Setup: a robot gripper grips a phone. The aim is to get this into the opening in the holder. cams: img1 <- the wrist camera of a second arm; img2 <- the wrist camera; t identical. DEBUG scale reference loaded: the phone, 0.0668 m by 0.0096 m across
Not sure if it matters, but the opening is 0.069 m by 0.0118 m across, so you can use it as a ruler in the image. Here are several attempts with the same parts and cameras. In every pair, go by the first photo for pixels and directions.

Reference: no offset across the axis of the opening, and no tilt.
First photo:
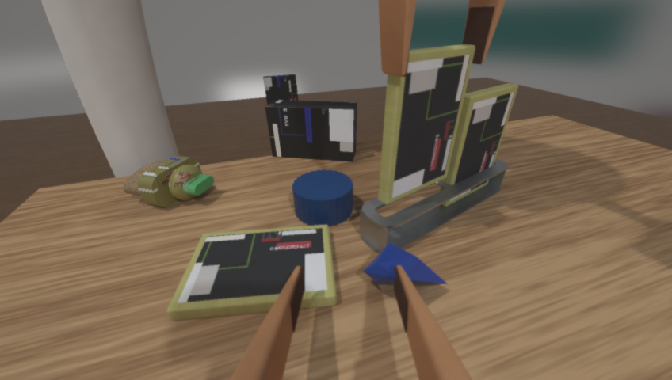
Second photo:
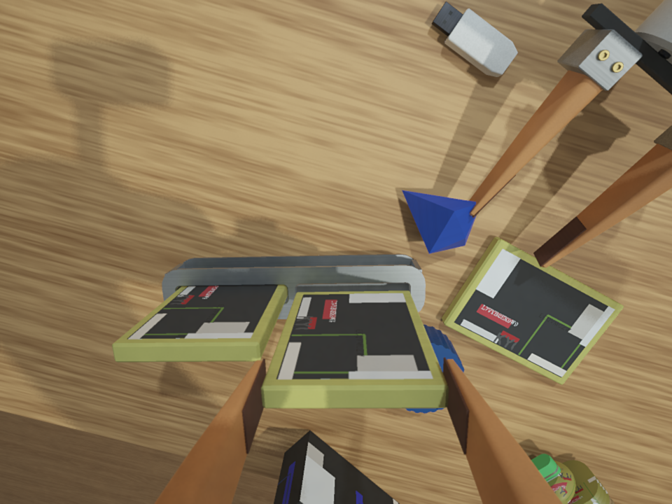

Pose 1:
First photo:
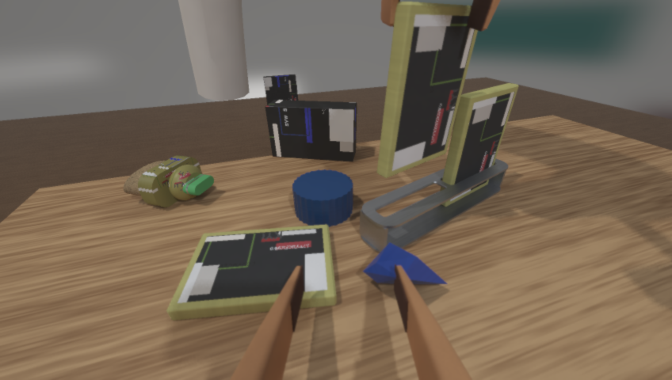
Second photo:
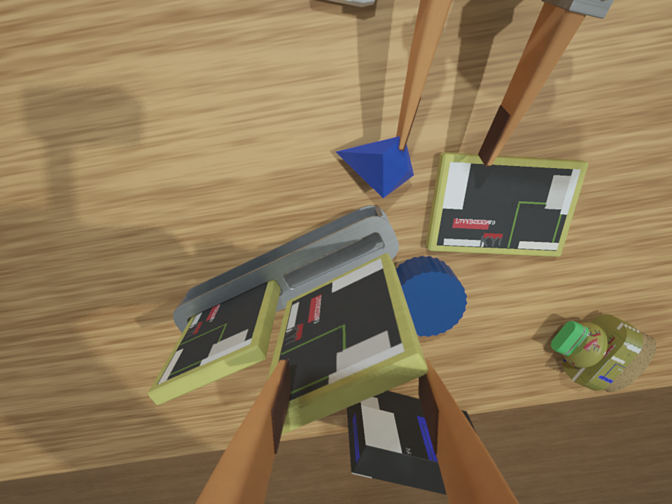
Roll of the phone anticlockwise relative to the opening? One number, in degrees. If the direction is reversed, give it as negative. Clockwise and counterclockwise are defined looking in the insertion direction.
+2.6

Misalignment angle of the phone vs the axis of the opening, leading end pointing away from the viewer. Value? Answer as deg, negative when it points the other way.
0.0

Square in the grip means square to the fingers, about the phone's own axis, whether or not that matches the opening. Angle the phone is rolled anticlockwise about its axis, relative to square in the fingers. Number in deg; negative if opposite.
+26.7

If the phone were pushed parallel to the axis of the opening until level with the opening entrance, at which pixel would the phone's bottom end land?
[408, 197]
